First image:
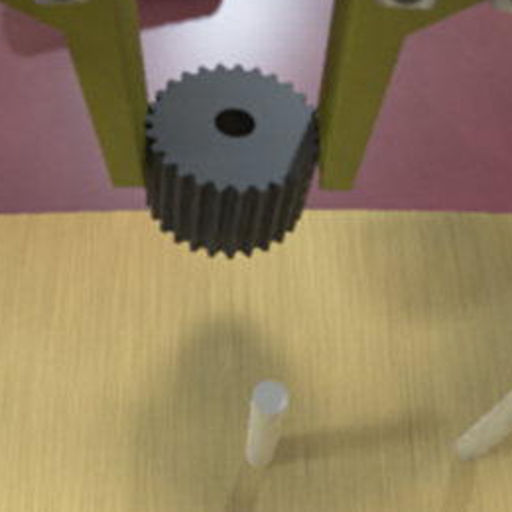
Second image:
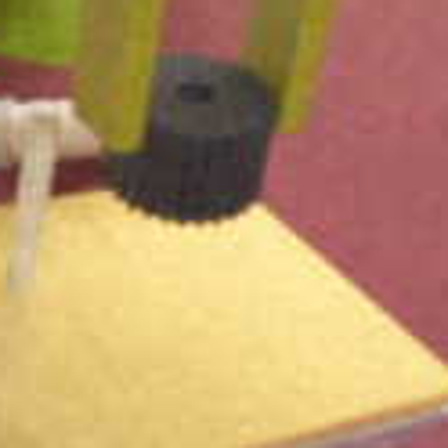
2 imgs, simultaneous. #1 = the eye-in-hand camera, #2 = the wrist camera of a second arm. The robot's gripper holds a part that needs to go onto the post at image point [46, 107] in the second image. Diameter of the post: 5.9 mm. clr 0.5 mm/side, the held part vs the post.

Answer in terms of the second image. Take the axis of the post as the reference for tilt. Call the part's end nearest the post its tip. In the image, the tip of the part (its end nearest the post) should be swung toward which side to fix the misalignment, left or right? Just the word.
left
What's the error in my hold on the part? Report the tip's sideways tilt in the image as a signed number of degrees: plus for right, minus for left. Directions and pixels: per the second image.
2°
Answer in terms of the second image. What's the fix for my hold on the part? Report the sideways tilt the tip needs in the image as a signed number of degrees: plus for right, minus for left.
-2°
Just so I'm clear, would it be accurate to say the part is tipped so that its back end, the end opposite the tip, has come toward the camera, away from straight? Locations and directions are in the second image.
Yes
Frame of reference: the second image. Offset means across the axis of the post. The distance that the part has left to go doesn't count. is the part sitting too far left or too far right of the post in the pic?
too far right
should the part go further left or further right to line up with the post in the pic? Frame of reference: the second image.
further left
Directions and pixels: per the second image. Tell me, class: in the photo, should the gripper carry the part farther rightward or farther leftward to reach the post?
It should carry it farther leftward.
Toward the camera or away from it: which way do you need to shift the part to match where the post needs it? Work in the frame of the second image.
Away
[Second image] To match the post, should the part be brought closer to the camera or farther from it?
Farther
